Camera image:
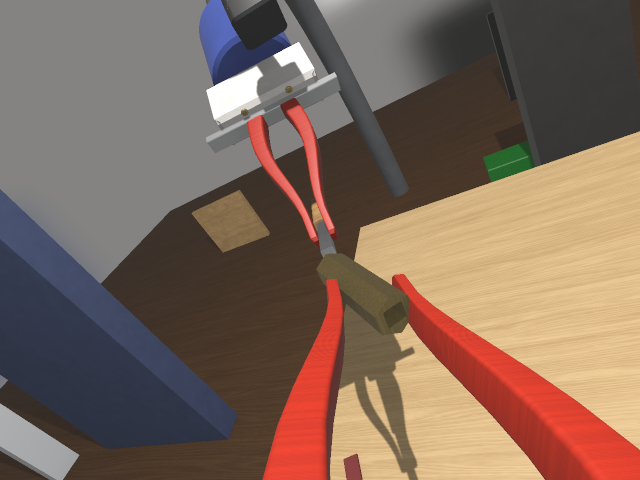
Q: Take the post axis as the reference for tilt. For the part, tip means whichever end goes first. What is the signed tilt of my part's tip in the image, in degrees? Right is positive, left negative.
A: -21°

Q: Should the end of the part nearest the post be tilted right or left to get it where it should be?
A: right

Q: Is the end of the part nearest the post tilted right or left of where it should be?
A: left

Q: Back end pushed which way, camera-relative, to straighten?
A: Toward the camera.

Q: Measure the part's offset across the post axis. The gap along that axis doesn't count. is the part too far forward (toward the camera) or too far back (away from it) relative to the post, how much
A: too far forward, 3.6 mm

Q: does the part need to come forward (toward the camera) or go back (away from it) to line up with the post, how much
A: back, 3.6 mm
